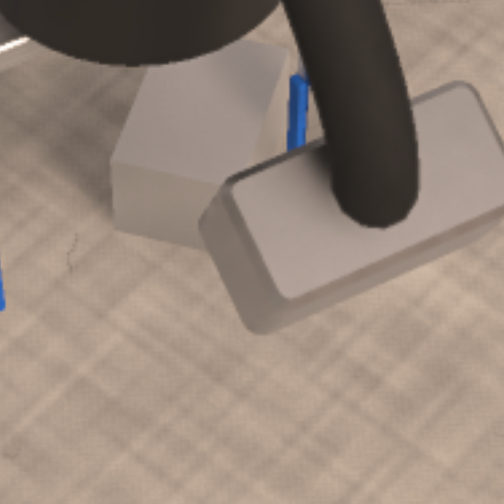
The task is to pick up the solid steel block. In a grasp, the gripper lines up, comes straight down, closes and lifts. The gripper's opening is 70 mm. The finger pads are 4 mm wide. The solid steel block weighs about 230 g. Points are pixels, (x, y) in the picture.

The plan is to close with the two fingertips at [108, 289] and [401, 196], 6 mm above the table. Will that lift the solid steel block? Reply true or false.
false
